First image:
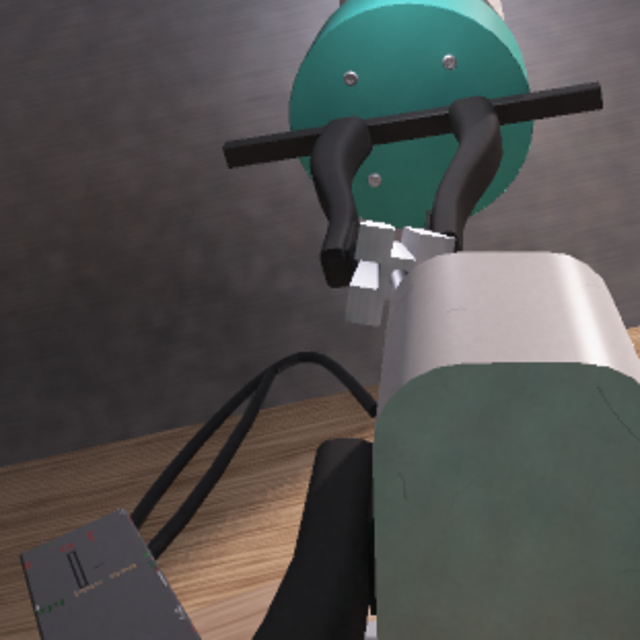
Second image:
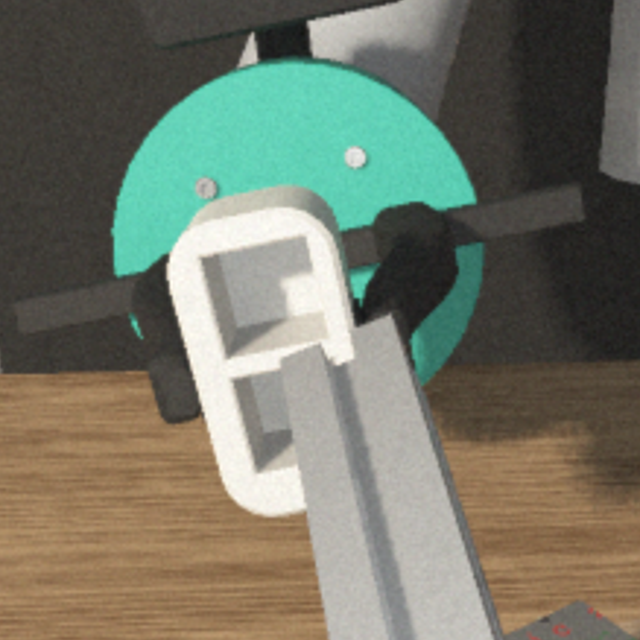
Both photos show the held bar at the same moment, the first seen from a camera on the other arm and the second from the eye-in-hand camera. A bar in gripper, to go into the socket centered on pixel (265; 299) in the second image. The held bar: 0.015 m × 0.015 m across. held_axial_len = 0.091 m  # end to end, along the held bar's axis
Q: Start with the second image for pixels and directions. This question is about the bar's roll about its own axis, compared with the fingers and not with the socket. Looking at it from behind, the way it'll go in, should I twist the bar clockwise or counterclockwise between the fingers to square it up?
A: clockwise
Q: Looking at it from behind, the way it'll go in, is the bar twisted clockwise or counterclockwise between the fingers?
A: counterclockwise
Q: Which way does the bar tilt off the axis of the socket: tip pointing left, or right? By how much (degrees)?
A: left, 8 degrees
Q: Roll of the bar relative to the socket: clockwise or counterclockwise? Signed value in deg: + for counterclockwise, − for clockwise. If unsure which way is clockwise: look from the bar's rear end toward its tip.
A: 10
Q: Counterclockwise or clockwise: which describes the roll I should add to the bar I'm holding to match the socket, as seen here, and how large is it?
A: Clockwise, 10°.
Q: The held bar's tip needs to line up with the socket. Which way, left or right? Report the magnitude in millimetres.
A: left, 13.1 mm
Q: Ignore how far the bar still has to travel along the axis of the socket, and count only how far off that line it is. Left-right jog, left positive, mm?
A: 13.1 mm
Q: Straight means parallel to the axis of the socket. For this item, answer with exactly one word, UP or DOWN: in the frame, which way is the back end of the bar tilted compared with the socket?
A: DOWN
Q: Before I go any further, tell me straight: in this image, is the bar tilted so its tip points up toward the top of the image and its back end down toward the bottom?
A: Yes
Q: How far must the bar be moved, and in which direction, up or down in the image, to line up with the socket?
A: 3.2 mm up
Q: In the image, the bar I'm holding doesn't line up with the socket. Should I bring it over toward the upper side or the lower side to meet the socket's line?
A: upper
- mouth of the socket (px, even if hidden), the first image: [493, 351]
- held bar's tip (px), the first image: [400, 279]
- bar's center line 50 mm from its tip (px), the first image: [394, 262]
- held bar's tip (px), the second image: [355, 380]
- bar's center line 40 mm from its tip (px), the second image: [414, 610]
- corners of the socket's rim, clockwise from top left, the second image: [199, 258], [305, 236], [329, 339], [226, 360]
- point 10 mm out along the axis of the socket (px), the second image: [261, 315]
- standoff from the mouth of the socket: 31.7 mm
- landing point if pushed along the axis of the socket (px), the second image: [353, 319]
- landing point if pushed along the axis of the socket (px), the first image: [388, 395]
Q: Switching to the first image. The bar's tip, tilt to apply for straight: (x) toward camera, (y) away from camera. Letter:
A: y
